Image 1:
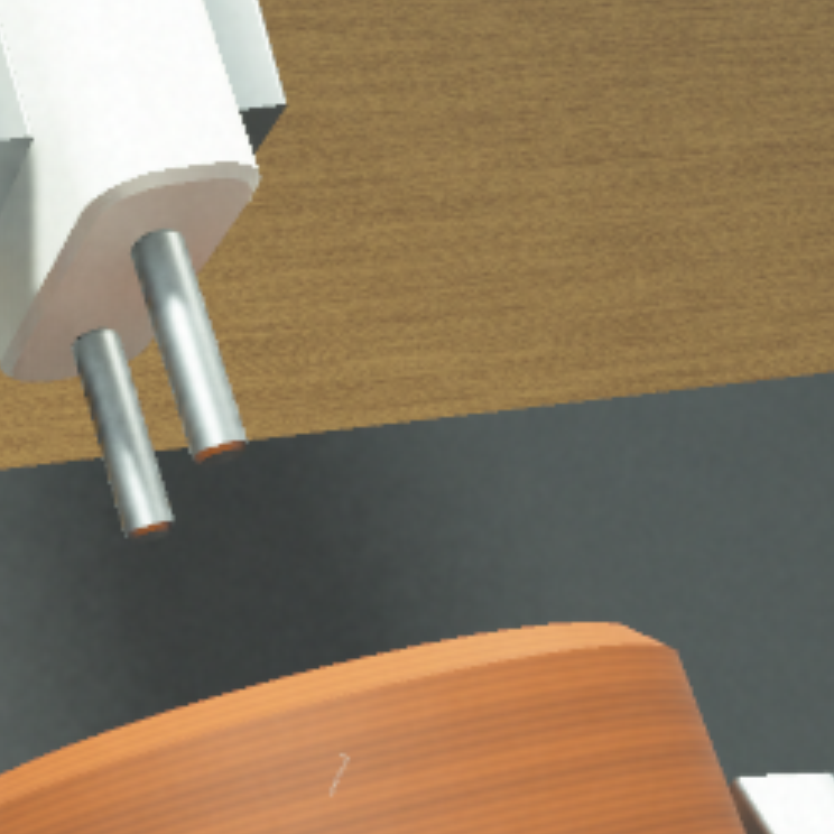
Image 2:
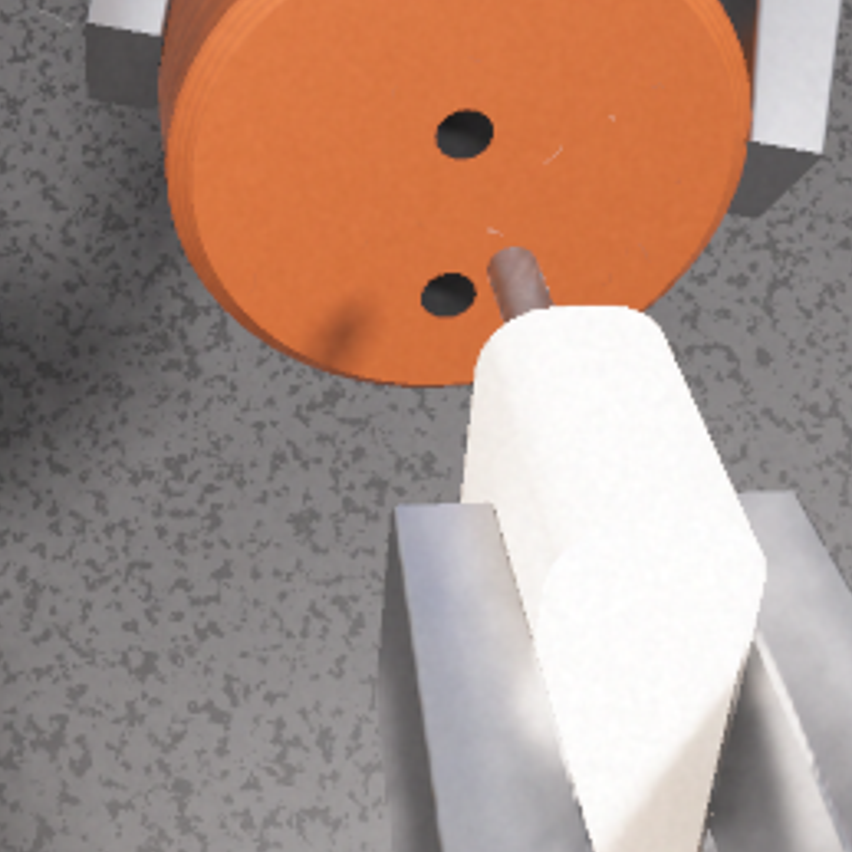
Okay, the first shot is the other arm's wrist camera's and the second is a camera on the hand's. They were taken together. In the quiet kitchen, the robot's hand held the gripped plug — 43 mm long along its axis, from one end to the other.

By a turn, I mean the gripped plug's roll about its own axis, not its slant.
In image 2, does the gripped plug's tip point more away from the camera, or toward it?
away

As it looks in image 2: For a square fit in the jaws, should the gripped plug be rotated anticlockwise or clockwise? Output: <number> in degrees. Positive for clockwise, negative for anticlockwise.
0
